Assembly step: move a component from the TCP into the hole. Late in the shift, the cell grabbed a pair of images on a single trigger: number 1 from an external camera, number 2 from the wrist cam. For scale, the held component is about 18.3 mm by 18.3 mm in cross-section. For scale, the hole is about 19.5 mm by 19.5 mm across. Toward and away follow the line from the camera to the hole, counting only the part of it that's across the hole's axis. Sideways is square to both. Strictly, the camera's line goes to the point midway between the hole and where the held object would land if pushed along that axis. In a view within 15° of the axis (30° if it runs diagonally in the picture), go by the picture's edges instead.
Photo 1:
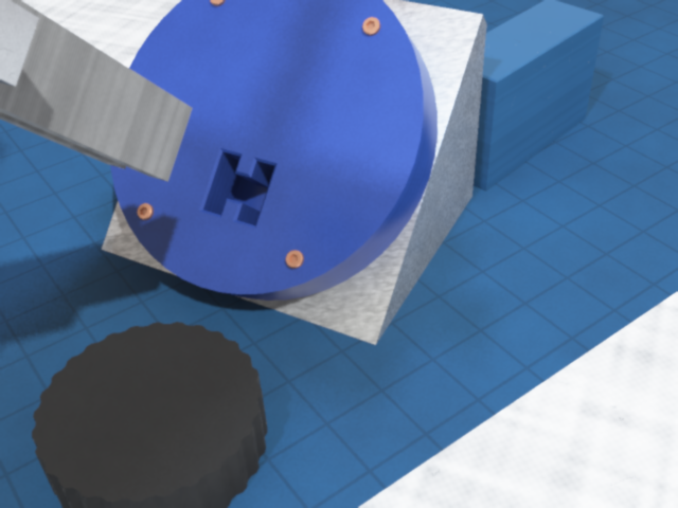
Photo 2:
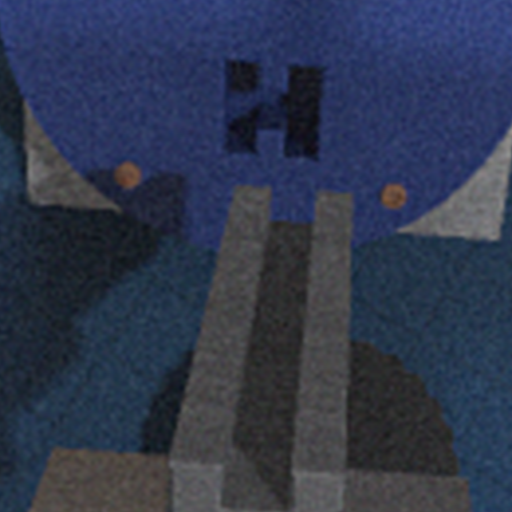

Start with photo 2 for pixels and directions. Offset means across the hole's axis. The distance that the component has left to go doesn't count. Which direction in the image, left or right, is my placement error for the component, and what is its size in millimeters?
Right, 7.4 mm
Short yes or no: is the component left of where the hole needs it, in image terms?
No
